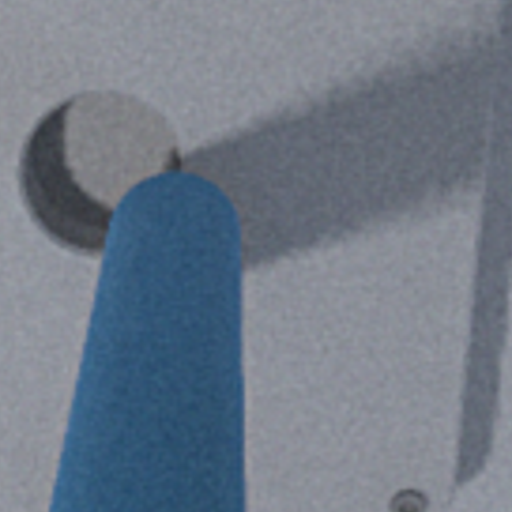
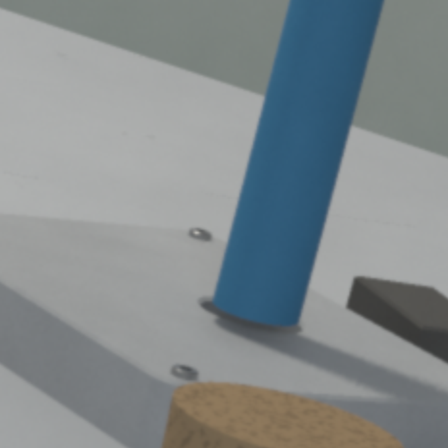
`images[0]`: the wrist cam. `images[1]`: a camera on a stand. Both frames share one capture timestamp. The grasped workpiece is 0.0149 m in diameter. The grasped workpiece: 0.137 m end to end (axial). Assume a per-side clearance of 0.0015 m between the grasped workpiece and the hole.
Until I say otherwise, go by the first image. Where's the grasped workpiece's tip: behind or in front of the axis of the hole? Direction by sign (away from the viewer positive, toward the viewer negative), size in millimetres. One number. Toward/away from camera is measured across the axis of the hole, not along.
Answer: 5
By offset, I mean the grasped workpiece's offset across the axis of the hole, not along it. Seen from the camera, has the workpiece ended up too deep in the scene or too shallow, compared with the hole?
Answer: Too deep
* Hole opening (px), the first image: (101, 175)
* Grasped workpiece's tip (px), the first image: (174, 237)
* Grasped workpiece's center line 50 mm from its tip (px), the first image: (158, 398)
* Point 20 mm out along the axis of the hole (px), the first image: (89, 224)
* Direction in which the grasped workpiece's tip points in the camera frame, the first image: [0.12, -0.45, 0.88]
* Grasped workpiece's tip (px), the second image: (255, 311)
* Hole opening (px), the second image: (252, 314)
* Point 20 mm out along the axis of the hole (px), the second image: (281, 202)
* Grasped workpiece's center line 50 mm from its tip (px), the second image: (330, 23)
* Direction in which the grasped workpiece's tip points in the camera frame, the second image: [-0.20, 0.94, 0.28]
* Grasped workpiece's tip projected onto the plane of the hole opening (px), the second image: (251, 328)
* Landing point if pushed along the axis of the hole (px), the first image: (175, 229)
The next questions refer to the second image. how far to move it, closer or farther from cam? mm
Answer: farther, 10 mm
